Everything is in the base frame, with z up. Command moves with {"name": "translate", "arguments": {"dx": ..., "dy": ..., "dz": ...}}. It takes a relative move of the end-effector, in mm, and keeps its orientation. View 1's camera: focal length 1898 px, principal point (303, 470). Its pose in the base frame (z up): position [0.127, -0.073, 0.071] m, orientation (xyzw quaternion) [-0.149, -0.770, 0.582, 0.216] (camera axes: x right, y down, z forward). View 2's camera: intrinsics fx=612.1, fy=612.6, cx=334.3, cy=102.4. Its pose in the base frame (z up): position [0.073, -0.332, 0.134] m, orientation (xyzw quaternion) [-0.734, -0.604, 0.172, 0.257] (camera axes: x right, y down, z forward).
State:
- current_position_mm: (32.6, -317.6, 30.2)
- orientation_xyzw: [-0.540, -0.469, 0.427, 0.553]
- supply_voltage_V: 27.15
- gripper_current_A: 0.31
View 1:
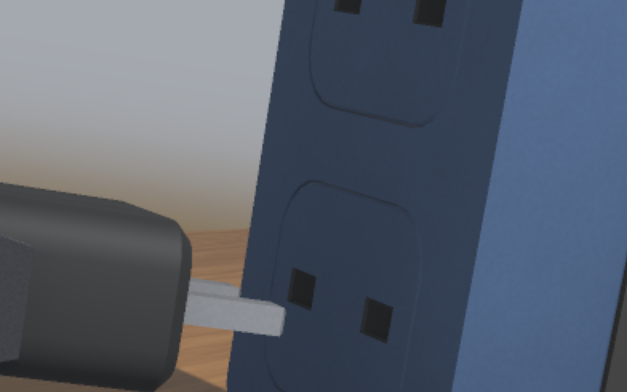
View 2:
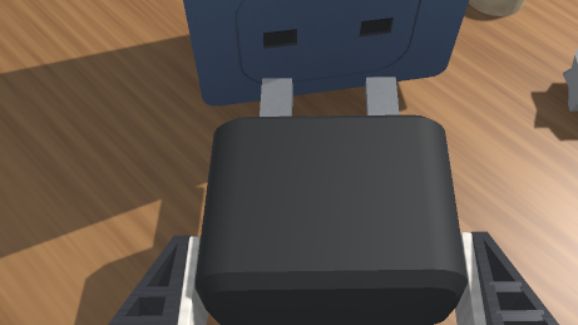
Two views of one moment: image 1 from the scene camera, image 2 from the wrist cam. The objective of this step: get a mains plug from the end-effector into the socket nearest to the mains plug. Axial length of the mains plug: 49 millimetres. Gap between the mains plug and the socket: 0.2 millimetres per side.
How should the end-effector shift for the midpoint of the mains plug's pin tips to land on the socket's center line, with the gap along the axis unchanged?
{"name": "translate", "arguments": {"dx": 0.0, "dy": 2.4, "dz": 2.0}}
